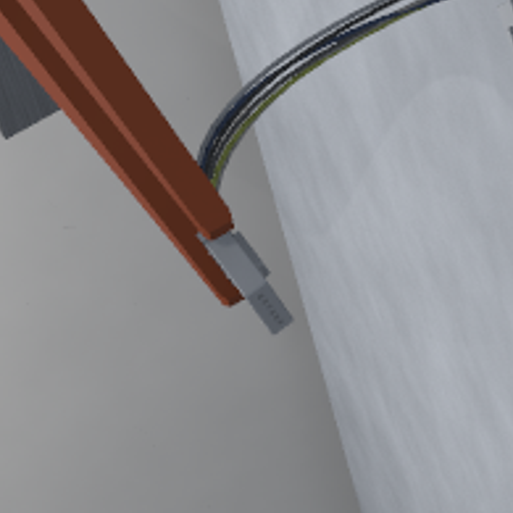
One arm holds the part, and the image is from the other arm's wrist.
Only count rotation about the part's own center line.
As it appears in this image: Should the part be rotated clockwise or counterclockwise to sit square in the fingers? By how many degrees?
Clockwise, 13°
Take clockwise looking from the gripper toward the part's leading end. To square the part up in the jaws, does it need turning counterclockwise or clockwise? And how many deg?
Counterclockwise, 13°
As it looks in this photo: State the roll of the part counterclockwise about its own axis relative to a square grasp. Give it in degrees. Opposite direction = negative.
13
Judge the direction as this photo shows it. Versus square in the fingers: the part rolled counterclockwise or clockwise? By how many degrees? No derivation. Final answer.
Counterclockwise, 13°
